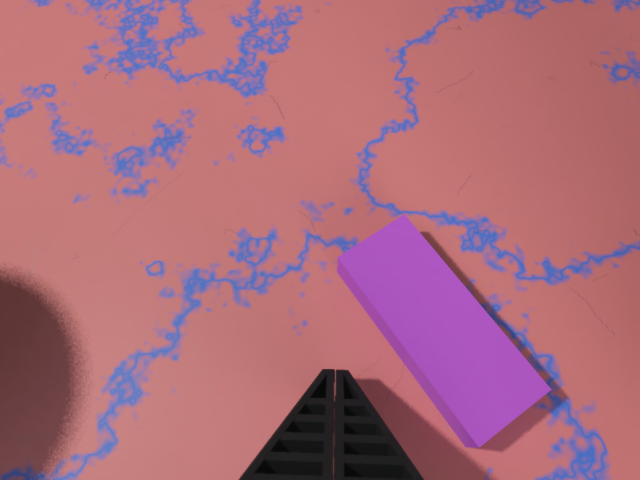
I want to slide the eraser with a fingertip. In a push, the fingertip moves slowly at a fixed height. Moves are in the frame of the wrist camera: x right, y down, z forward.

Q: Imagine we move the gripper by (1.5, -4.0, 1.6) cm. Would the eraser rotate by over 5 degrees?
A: Yes.
